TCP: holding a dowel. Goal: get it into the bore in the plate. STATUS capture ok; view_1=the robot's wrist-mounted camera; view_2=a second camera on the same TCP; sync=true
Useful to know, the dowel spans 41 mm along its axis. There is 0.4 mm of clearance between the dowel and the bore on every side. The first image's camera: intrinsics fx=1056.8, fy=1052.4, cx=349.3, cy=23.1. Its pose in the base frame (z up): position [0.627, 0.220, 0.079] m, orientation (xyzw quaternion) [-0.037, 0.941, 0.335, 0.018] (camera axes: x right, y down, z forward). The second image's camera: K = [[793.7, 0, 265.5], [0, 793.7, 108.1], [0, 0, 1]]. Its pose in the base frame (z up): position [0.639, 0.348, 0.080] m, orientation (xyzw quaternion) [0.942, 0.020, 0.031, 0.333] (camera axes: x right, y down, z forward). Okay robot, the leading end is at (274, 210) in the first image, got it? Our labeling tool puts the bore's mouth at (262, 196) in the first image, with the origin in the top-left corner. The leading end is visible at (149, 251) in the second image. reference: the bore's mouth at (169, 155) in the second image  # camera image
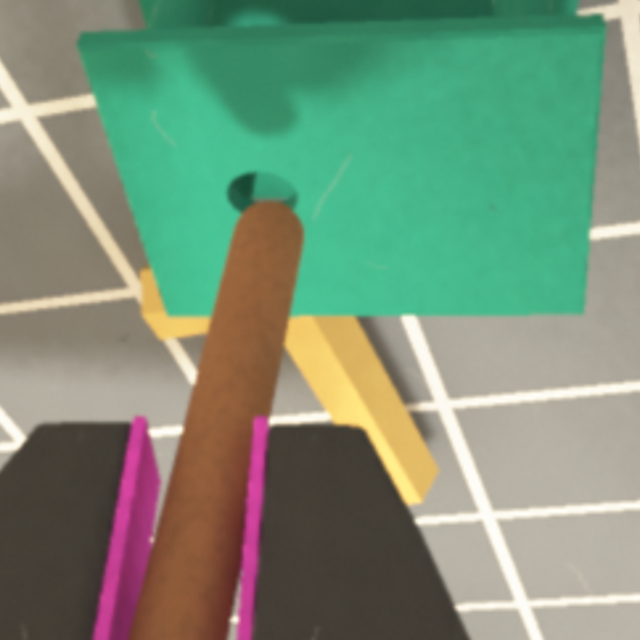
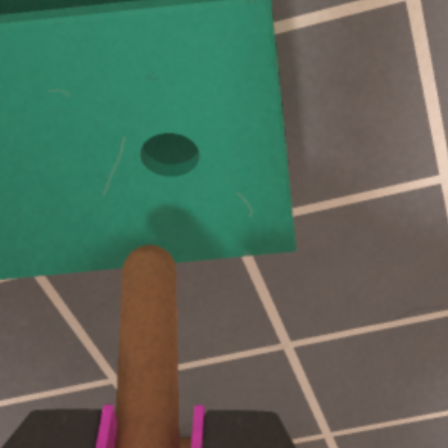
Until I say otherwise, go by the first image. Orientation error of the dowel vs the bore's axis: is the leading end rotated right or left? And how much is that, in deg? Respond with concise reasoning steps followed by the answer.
Leading end at (274, 210)
30 mm back along its center line: (183, 617)
If it were straight, that would be at (213, 620)
The difference has a component of 30.4 px left
At about 17.9 px/mm, that's 30.4 / 17.9 = 1.7 mm
Its rear end leans asin(1.7 / 30) = 3° that way, so its leading end points right
So: right, 3°
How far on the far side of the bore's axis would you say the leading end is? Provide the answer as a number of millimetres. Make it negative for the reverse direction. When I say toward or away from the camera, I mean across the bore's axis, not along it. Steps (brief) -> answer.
The first image: leading end at (274, 210), bore at (262, 196)
The second image: leading end at (149, 251), bore at (169, 155)
Let g be the gap along the axis, d the offset away from the first image's camera, and s the offset to the right in the first image
s ≈ 1.2 mm
In the first image it looks 0.9 mm out along the axis: 0.76 g + 0.66 d - 0.01 s = 0.9
In the second image it looks 10.1 mm out along the axis: 0.67 g - 0.74 d - 0.02 s = 10.1
Solving: g = 7.3 mm, d = -7.1 mm
So: -7.1
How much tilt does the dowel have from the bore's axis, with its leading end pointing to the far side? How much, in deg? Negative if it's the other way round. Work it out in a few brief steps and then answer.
Leading end at (274, 210)
30 mm back along its center line: (183, 617)
If it were straight, that would be at (213, 620)
The difference has a component of 2.2 px to the far side
At about 7.28 px/mm, that's 2.2 / 7.28 = 0.3 mm
Its rear end leans asin(0.3 / 30) = 1° that way, so its leading end points to the near side
So: -1
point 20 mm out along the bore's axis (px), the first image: (228, 403)
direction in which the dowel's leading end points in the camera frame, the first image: [0.12, -0.63, 0.77]
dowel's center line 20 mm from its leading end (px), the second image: (147, 432)
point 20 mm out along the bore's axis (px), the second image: (158, 311)
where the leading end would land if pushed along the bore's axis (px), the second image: (154, 201)
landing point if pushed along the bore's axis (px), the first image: (284, 142)
